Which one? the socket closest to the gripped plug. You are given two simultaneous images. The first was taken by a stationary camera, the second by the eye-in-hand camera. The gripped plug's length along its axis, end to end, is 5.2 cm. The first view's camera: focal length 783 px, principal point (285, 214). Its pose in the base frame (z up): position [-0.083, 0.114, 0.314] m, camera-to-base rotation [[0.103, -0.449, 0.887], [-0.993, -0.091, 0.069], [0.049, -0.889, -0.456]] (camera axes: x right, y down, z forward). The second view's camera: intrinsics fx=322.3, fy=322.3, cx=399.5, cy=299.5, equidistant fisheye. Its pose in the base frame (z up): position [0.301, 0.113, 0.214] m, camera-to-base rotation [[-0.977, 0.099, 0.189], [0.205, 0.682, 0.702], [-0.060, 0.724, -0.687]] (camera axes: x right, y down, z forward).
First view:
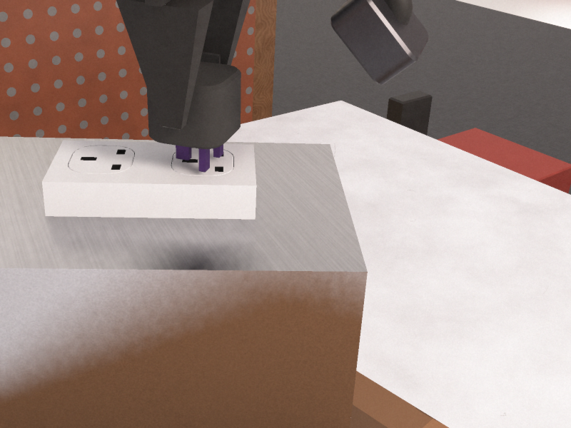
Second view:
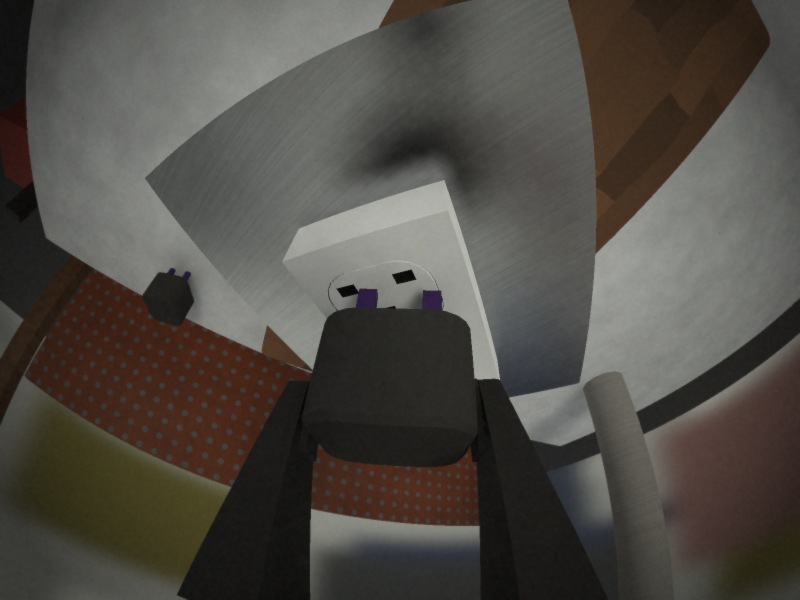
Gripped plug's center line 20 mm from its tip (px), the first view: (195, 127)
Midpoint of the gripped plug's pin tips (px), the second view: (400, 310)
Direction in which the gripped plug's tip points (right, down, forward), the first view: [-0.04, 0.89, 0.45]
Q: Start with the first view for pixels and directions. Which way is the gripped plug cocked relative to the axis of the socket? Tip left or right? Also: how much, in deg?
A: 1 deg right
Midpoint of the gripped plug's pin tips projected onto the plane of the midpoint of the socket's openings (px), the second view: (401, 305)
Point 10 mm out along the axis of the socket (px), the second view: (383, 322)
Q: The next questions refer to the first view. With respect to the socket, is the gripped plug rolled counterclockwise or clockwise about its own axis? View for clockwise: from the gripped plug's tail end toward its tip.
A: Clockwise
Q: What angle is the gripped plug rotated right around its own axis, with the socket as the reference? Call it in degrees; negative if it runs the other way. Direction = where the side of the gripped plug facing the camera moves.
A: -20
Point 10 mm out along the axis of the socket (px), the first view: (203, 145)
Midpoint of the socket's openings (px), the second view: (385, 301)
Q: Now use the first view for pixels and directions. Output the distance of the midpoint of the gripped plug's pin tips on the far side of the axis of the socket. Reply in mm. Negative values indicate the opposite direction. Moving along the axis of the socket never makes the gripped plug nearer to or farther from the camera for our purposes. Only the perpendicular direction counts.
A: -4.7
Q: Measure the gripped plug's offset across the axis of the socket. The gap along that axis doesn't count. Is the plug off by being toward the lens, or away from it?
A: Toward the lens, 4.7 mm.
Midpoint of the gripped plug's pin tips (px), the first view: (196, 160)
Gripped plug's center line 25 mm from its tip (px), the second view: (396, 369)
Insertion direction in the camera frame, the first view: [-0.05, 0.89, 0.46]
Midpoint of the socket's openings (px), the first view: (202, 161)
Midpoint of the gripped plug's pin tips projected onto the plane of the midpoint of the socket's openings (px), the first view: (196, 164)
